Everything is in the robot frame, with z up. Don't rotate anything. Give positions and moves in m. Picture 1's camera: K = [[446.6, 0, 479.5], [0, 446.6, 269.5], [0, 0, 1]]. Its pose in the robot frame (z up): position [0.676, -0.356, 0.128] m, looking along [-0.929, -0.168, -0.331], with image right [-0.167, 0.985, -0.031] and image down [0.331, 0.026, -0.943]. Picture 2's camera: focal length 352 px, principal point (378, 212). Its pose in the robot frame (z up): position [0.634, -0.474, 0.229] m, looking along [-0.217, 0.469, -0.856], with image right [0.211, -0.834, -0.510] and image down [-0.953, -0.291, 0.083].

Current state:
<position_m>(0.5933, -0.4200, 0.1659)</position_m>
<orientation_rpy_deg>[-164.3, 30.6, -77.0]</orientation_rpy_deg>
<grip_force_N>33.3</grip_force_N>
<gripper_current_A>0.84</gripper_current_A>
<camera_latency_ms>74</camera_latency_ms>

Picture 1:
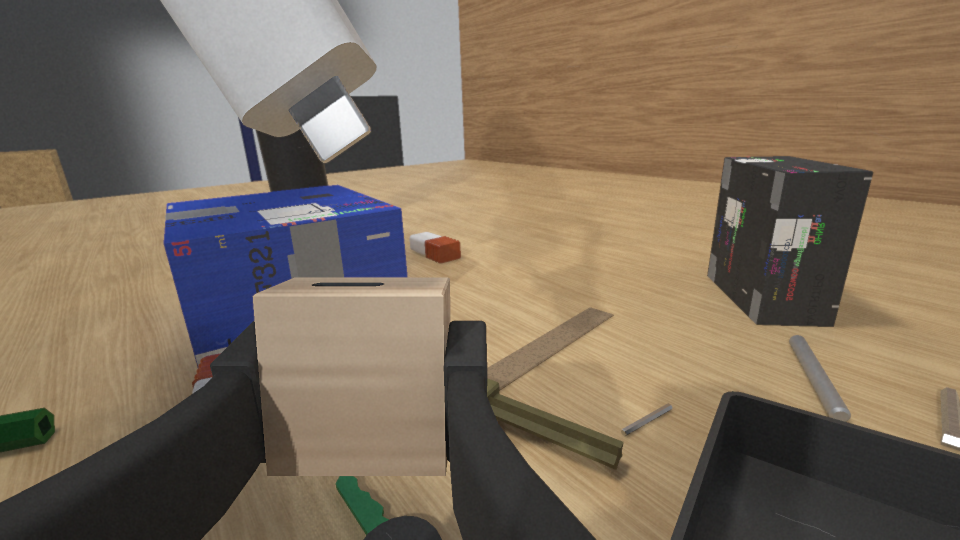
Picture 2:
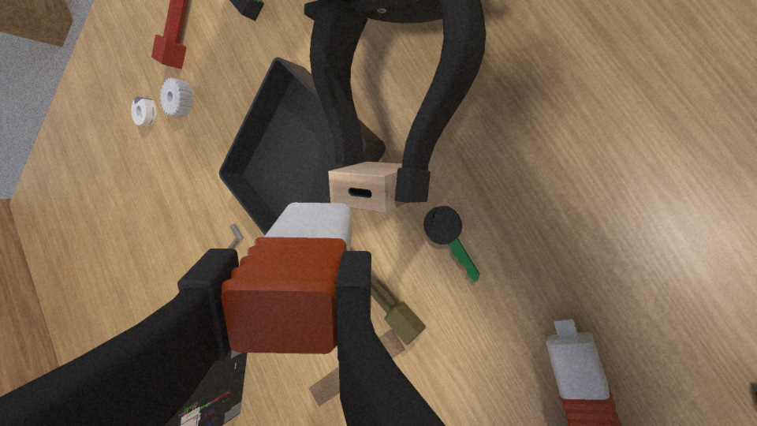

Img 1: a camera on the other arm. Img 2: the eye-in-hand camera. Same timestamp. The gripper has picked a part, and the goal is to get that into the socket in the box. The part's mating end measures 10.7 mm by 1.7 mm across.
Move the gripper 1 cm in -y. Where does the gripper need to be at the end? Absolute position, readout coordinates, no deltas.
(0.5933, -0.4300, 0.1659)

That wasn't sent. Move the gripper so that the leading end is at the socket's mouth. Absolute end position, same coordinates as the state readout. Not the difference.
(0.6003, -0.4196, 0.1428)
